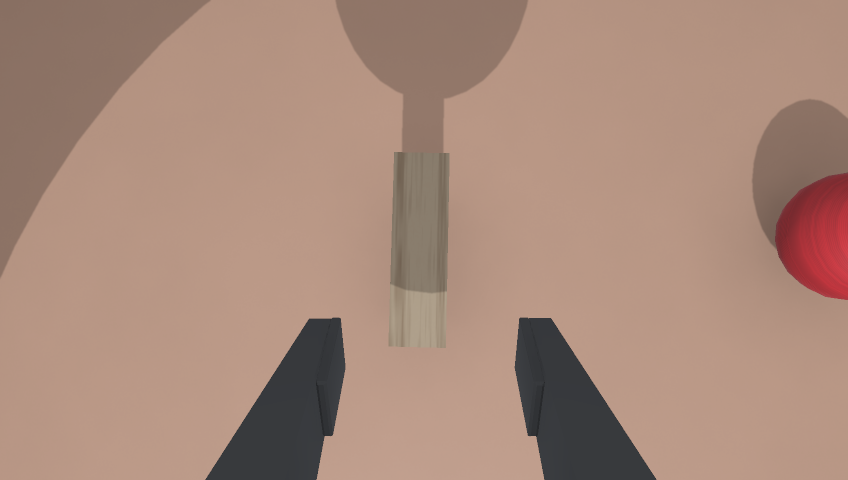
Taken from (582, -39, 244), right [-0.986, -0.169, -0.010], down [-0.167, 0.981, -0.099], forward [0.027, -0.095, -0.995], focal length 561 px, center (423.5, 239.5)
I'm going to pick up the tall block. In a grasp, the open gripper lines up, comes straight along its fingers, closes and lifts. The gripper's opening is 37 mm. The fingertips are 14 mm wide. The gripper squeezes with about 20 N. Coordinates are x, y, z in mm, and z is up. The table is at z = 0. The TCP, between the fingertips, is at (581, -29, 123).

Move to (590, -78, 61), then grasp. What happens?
It's held firmly, and lifts cleanly.

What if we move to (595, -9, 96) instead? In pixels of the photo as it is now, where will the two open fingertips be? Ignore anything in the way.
(292, 400) and (434, 400)

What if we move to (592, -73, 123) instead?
(327, 134) and (493, 133)

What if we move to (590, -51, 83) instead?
(348, 248) and (476, 247)

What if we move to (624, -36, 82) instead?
(223, 279) and (350, 279)

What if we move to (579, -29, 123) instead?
(348, 343) and (521, 343)

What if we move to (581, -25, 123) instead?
(340, 358) and (514, 358)

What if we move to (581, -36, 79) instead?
(370, 307) and (497, 307)

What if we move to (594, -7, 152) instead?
(205, 477) and (437, 477)
